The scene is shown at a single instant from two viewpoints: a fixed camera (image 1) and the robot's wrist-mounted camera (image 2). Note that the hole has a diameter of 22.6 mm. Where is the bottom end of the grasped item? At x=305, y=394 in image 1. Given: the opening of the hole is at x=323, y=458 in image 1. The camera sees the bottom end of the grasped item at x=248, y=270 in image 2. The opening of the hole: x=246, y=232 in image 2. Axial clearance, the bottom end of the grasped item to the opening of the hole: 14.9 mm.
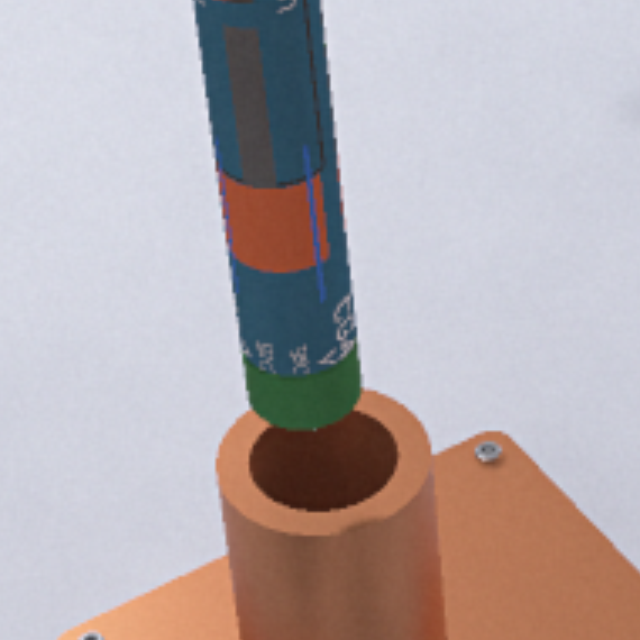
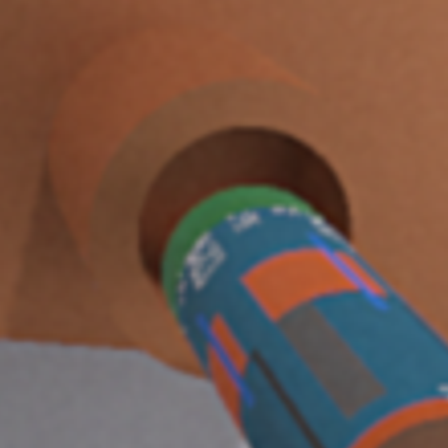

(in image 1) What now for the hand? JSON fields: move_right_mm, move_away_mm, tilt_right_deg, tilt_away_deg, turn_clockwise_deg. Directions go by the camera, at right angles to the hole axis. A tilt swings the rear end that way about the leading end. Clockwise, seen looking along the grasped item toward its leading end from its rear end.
{"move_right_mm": 1.6, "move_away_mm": 1.9, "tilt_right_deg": 0, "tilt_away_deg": 0, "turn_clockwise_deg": 0}
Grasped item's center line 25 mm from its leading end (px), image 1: x=289, y=264
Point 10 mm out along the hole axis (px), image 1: x=318, y=409
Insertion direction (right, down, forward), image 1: [0.05, 0.63, 0.78]
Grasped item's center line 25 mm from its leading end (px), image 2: x=296, y=331
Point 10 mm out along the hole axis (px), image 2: x=263, y=252
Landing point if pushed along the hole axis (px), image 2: x=223, y=239
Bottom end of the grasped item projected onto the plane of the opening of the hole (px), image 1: x=313, y=468
